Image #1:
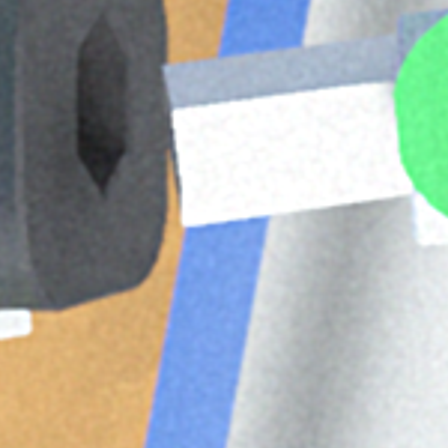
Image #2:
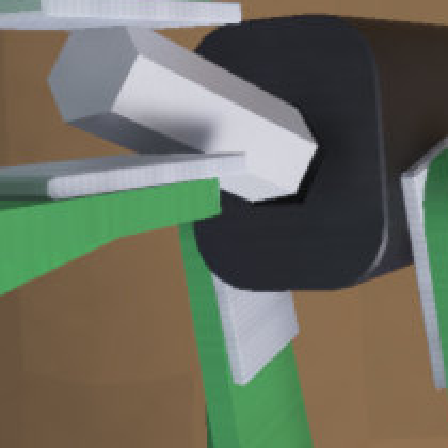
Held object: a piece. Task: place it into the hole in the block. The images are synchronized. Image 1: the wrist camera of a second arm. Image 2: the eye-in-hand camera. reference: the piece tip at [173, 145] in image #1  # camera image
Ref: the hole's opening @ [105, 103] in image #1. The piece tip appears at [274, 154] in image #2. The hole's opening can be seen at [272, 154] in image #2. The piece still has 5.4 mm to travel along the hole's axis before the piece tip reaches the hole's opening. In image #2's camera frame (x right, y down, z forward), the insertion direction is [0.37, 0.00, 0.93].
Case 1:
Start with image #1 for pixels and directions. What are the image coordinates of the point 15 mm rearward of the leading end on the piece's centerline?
[363, 118]

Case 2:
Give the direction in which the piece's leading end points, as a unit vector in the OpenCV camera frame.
[-0.98, 0.14, -0.12]

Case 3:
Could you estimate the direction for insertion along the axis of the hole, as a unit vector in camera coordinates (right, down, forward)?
[-0.97, 0.00, 0.24]

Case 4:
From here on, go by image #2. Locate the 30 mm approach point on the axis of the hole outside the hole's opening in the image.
[135, 172]

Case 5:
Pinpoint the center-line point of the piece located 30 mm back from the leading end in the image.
[104, 73]

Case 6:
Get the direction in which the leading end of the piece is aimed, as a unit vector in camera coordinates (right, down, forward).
[0.49, 0.34, 0.80]

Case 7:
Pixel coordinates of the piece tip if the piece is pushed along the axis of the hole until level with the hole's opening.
[295, 152]

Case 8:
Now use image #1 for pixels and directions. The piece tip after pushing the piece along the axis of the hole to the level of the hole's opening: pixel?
[106, 145]

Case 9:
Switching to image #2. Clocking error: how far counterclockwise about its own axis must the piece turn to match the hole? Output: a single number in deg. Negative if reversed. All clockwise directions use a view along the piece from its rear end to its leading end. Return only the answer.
-7

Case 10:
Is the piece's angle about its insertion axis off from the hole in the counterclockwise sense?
Yes.

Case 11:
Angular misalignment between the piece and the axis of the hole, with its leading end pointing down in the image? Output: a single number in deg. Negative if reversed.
21

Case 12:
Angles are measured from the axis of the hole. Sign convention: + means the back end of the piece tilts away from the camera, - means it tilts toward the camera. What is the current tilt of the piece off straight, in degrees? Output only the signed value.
+7

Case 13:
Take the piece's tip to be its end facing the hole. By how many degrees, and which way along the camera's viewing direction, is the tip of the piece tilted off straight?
7° toward the camera

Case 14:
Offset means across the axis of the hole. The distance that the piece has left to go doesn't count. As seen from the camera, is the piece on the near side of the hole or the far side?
near

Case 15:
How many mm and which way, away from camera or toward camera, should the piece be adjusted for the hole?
3.3 mm away from the camera.
